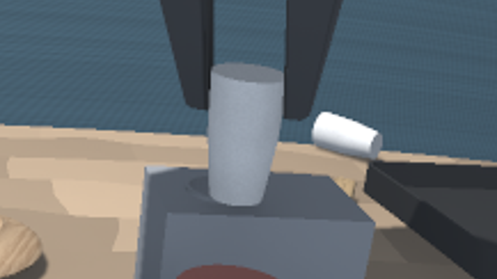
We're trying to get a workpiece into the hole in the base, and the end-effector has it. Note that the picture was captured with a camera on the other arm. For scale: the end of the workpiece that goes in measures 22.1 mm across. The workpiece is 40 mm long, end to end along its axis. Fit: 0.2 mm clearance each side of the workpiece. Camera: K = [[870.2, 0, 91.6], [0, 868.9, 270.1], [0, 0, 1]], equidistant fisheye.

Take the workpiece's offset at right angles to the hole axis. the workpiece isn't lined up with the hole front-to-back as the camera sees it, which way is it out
forward, toward the camera
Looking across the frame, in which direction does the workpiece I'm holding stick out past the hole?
To the right.
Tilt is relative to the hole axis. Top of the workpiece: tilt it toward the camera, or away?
Away
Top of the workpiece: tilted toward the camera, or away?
Toward
